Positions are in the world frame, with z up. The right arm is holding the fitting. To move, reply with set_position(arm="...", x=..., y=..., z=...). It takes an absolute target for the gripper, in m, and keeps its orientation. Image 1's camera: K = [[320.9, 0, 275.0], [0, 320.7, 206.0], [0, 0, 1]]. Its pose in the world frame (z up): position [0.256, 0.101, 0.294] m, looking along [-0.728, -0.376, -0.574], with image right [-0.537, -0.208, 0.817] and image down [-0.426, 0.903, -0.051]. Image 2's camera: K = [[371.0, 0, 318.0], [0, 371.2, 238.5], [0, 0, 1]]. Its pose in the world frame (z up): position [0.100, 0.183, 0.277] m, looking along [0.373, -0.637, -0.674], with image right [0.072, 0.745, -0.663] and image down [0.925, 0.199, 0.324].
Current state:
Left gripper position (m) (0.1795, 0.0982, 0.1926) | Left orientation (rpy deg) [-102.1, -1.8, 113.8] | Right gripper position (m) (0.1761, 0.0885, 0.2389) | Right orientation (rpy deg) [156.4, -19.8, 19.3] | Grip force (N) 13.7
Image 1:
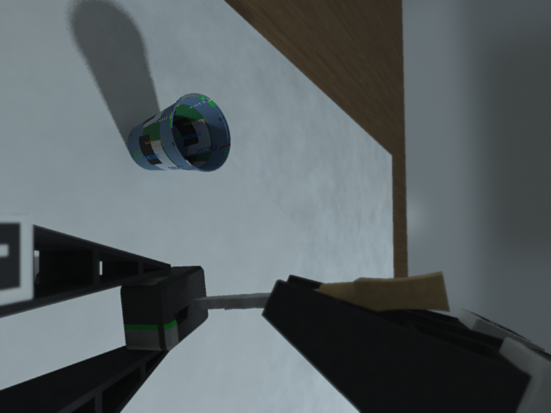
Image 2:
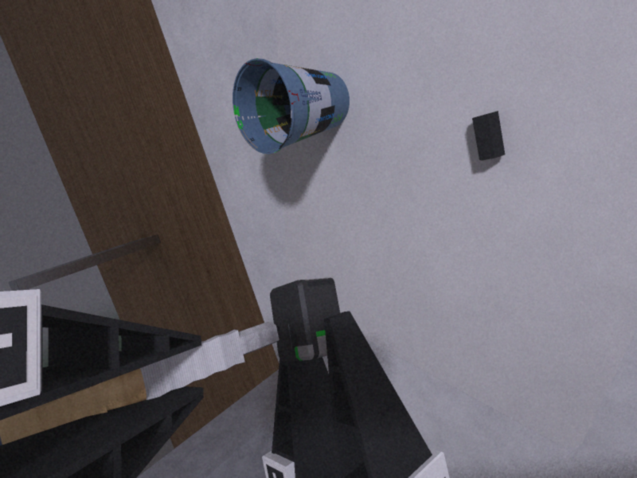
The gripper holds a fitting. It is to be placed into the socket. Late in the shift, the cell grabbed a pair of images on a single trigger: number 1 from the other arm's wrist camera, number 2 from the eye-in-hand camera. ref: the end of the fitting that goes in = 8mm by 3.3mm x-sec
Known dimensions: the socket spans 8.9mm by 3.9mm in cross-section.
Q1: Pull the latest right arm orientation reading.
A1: [156.4, -19.8, 19.3]
